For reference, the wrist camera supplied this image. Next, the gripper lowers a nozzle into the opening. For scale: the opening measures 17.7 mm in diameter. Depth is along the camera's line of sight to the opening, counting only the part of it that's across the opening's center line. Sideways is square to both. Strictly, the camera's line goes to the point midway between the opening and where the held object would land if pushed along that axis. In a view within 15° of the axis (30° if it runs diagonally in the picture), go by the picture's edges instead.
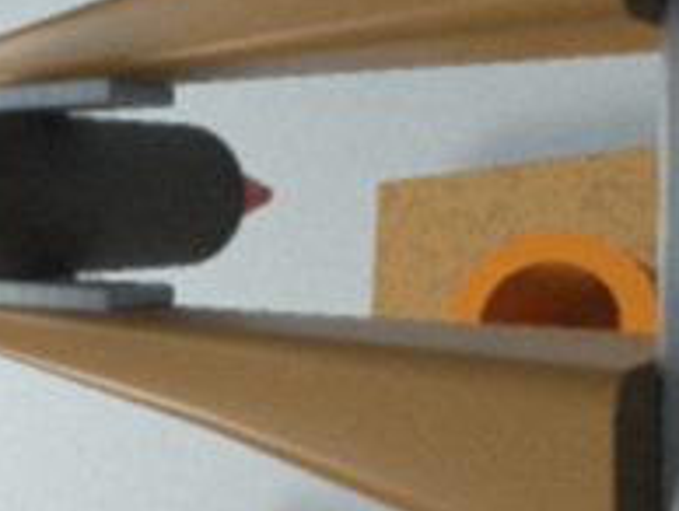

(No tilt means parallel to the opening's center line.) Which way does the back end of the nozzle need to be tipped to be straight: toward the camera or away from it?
The back end needs to be tipped away from the camera.

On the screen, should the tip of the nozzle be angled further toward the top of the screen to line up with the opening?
No

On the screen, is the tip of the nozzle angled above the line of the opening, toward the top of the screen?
Yes

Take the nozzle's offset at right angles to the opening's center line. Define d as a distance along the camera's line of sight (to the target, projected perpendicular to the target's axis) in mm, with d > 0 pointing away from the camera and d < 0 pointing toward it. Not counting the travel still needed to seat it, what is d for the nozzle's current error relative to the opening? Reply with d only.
19

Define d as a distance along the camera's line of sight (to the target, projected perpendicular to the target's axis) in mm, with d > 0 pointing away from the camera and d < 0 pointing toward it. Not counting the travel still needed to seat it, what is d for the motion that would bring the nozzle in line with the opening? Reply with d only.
-19
